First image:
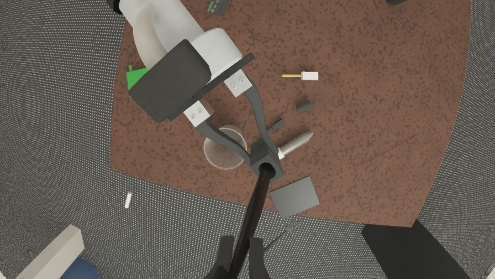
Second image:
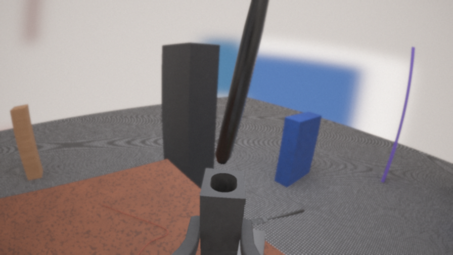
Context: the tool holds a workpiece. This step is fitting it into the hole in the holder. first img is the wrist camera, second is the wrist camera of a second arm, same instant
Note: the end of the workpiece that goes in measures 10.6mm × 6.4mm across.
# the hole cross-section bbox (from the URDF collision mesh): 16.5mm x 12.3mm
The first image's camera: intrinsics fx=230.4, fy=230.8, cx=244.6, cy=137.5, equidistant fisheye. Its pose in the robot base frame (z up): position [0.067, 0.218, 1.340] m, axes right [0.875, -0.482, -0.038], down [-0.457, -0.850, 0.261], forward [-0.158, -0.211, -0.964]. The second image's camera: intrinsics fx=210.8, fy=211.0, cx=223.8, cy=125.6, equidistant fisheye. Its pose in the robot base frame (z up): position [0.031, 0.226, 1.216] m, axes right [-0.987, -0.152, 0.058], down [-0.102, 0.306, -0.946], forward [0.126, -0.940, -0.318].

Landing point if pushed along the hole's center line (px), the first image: (265, 166)
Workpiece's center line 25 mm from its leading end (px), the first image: (261, 188)

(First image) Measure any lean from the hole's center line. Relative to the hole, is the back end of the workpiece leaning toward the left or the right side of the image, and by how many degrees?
Toward the left side, 10 degrees

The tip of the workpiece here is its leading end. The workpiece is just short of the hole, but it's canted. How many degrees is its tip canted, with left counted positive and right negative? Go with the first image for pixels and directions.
-10°
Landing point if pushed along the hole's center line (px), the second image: (220, 187)

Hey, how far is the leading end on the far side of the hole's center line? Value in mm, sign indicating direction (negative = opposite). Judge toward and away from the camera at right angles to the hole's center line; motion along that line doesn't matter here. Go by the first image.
-4.8

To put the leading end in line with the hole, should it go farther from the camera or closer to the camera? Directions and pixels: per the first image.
Farther
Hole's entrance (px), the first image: (267, 171)

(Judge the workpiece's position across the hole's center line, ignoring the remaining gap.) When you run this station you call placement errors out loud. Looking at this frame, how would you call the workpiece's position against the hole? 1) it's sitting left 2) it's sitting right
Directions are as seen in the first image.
1
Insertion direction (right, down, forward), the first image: [0.04, -0.26, 0.96]
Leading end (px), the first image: (266, 172)

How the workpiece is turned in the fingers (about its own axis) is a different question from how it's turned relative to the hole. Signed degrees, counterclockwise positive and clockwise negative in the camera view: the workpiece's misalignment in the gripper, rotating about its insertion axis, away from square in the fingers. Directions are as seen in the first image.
29°

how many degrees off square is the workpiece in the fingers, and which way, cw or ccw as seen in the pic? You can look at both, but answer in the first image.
29° ccw
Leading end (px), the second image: (222, 160)
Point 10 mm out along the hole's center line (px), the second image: (225, 163)
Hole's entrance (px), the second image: (223, 182)
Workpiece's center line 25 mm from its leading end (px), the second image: (236, 103)
